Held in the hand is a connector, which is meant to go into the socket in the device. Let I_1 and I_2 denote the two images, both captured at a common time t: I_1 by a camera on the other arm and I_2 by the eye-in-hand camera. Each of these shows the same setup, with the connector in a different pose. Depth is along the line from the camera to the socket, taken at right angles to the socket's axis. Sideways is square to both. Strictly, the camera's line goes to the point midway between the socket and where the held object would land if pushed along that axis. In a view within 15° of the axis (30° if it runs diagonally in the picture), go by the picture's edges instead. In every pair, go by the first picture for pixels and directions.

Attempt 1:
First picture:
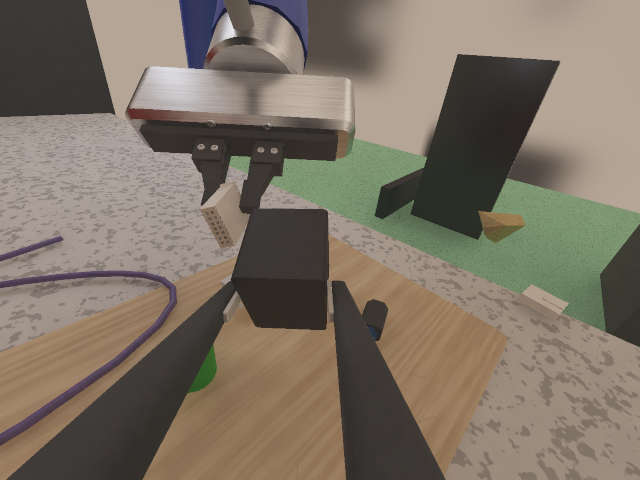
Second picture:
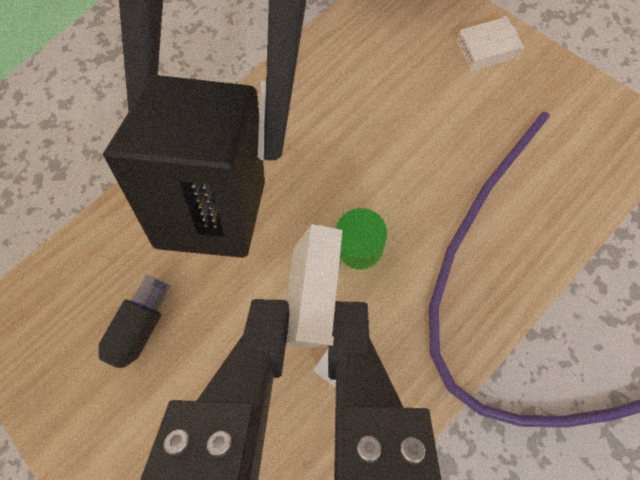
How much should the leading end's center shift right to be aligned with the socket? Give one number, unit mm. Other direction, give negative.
30.8
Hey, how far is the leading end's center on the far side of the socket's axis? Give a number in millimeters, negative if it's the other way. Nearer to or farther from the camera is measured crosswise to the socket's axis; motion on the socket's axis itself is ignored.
14.1
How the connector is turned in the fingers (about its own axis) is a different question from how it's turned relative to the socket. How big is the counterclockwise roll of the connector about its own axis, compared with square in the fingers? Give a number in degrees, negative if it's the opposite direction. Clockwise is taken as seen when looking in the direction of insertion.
-17
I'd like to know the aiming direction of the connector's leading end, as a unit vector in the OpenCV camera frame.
[-0.08, 0.55, -0.83]

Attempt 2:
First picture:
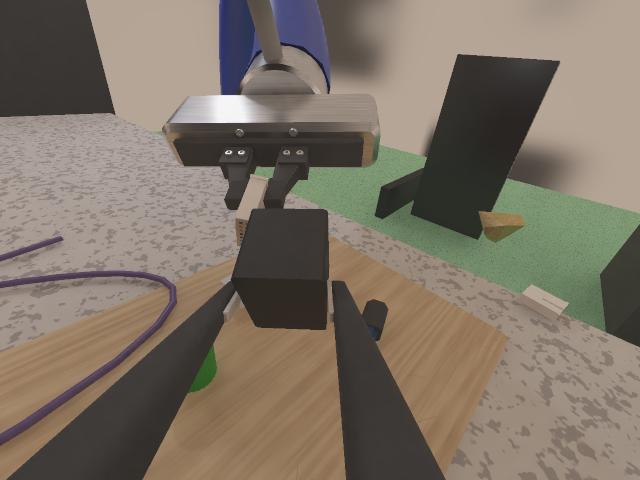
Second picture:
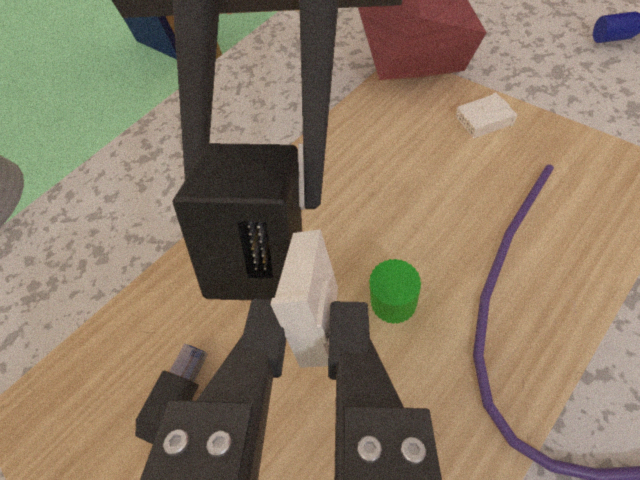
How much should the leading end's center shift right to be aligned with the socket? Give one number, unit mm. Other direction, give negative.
17.8
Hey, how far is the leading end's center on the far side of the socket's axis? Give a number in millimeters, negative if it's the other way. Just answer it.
8.0
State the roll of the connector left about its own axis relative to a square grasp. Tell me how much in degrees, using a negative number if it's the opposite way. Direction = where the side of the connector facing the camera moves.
-14
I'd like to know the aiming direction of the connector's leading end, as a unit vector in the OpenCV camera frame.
[-0.12, 0.80, -0.59]

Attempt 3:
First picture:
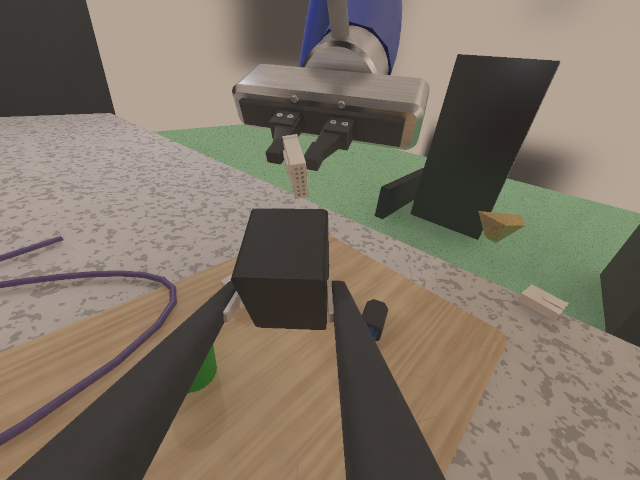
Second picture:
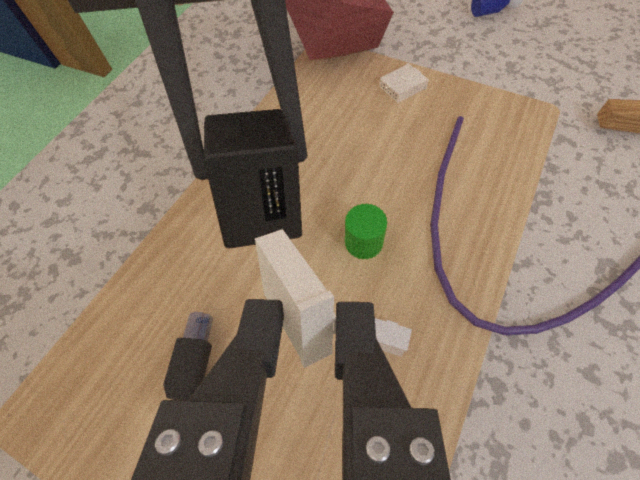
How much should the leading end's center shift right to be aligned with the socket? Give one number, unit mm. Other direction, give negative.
-4.7
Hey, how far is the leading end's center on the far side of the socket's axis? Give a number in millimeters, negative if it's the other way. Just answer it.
-2.9
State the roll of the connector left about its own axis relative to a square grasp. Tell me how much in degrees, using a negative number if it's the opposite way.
1
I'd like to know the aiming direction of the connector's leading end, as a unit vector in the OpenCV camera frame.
[0.22, 0.74, -0.64]

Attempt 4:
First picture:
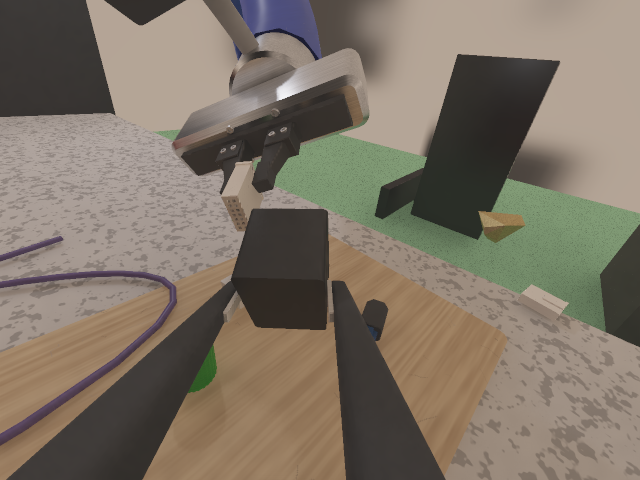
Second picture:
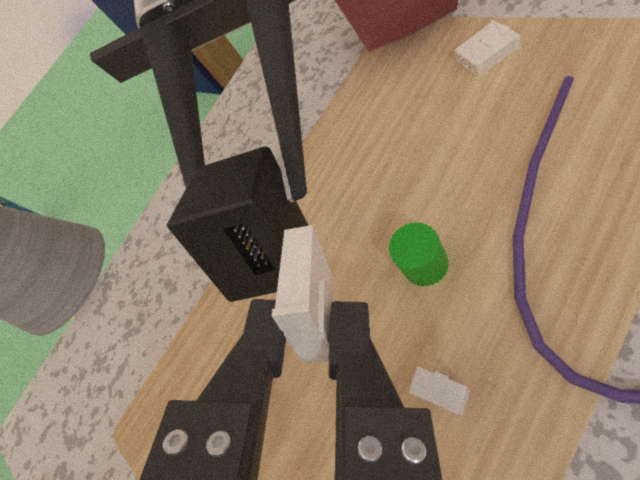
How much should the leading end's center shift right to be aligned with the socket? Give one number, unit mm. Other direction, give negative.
23.7
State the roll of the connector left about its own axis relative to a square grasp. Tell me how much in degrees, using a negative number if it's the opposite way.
-14
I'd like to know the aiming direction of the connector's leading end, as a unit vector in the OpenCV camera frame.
[-0.06, 0.72, -0.69]

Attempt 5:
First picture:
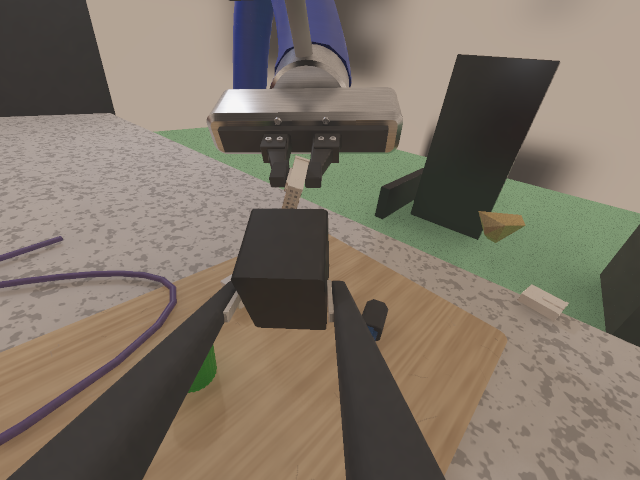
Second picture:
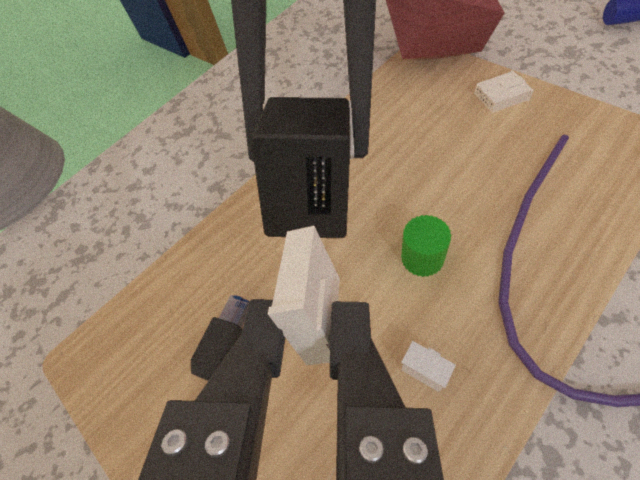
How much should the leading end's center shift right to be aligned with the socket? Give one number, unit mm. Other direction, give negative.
-1.4
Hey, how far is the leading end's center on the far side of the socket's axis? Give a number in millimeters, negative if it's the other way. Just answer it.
6.1
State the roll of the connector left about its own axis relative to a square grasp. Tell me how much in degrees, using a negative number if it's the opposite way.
-19
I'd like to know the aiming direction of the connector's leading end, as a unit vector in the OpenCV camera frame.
[-0.09, 0.72, -0.68]
